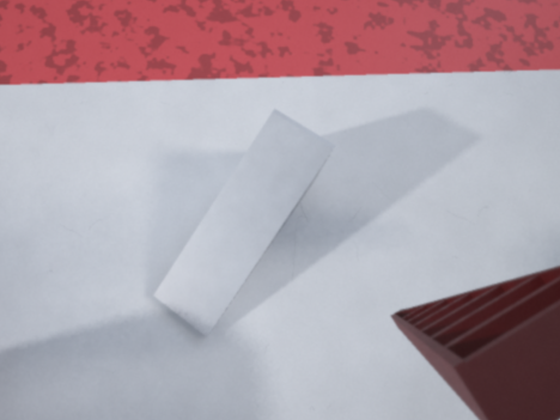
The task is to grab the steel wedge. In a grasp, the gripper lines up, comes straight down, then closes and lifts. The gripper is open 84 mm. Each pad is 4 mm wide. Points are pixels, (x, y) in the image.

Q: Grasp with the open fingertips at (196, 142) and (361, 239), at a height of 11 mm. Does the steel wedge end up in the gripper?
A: Yes
